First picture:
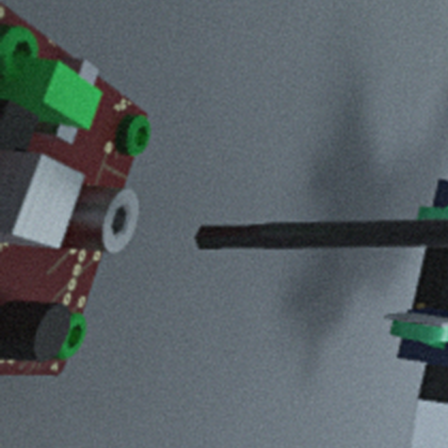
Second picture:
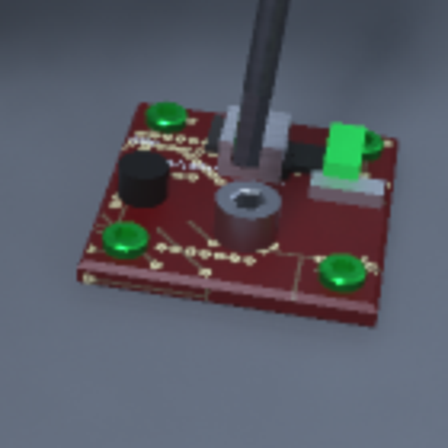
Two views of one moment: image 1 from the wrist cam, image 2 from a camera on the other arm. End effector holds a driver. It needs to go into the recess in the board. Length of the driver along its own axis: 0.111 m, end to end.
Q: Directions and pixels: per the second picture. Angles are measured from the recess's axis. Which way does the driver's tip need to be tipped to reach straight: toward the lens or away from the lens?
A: Away from the lens, by 20.8°.

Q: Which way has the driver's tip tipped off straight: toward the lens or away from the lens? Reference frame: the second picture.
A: Toward the lens, by 20.8°.

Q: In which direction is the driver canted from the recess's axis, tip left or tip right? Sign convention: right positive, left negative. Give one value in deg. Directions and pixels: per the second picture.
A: -4.9

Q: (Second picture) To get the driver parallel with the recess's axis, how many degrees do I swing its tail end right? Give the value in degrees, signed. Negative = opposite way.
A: -4.9

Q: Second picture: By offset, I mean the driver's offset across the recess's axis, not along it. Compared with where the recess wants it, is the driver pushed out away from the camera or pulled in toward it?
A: Pulled in

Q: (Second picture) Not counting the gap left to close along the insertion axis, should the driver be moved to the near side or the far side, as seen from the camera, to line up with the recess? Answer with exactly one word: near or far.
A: far

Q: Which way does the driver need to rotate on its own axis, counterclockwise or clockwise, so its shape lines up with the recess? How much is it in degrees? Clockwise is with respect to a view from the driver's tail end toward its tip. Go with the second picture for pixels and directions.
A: Hard to tell from this view: somewhere between 4.0 degrees counterclockwise and 39.0 degrees counterclockwise. I'd look again from closer, or from another side.
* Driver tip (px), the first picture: [203, 237]
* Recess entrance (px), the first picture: [121, 220]
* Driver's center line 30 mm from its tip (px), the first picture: [397, 233]
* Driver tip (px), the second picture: [244, 165]
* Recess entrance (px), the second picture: [248, 199]
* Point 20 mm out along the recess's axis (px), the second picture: [260, 75]
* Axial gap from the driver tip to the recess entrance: 8.7 mm
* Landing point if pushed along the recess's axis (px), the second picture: [239, 218]
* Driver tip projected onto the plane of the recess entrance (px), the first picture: [134, 231]
